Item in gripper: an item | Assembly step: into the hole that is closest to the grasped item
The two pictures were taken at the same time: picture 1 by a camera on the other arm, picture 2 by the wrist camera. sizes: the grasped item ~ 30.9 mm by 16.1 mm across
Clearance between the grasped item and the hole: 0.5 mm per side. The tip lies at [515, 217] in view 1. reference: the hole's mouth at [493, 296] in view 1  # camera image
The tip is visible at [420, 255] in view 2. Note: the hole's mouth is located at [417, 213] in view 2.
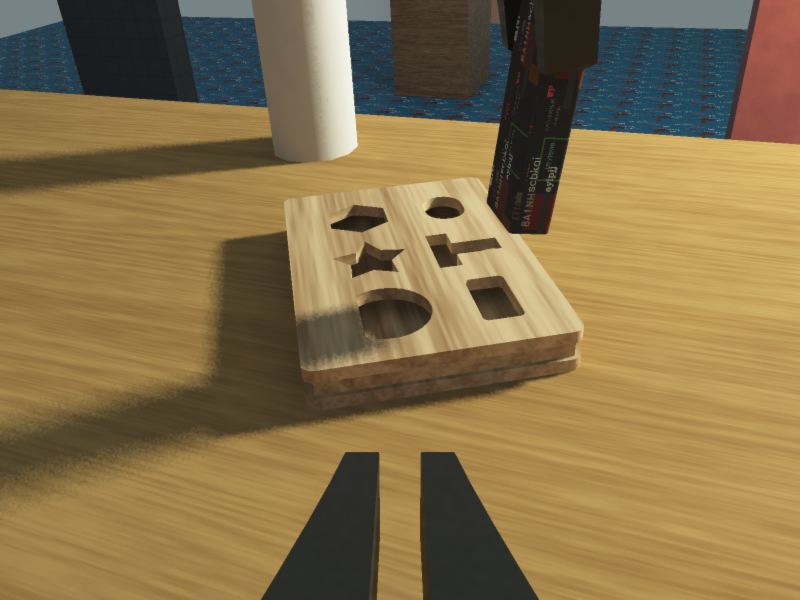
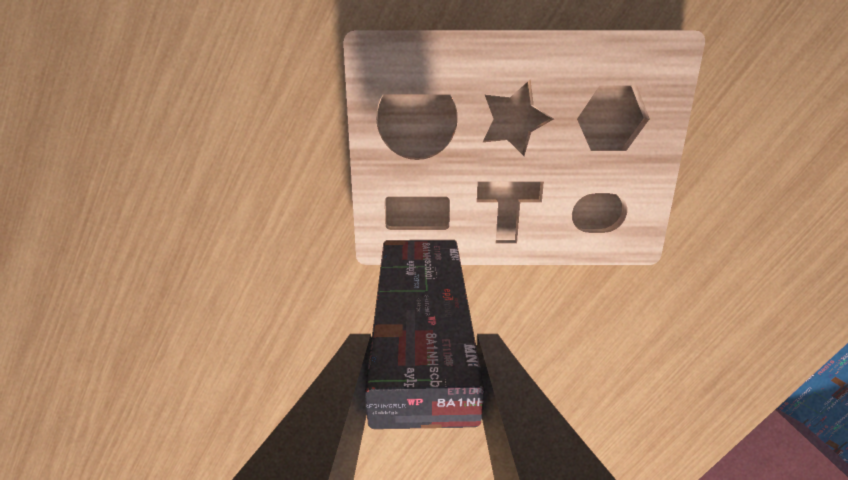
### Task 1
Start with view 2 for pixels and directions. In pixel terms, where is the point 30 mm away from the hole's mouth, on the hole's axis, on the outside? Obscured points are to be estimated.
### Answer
[416, 233]
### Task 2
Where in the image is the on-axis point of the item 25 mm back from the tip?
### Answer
[421, 290]
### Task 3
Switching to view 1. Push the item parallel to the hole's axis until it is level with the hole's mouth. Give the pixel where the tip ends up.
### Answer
[512, 291]
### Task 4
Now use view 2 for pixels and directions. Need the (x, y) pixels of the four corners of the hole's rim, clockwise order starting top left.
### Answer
[384, 196], [450, 196], [449, 229], [385, 229]
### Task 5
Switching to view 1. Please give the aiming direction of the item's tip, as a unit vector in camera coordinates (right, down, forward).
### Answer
[-0.10, 0.86, 0.49]
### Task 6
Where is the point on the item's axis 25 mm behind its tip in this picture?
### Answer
[528, 155]
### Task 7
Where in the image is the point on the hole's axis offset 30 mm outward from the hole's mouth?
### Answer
[495, 231]
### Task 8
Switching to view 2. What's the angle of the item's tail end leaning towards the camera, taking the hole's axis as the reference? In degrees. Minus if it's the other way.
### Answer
-9
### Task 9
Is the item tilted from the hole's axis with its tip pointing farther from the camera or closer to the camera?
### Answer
Closer
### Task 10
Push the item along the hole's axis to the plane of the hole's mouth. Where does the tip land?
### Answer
[420, 230]
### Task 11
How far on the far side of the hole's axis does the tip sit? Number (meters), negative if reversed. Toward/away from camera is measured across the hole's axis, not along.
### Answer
0.0086
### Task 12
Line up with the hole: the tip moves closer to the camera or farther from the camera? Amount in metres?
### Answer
0.0086 m closer
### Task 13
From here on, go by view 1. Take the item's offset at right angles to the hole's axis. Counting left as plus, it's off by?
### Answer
-7.7 mm
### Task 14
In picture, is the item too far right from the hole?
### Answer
Yes
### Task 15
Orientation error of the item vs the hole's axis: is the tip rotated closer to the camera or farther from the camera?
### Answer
Closer
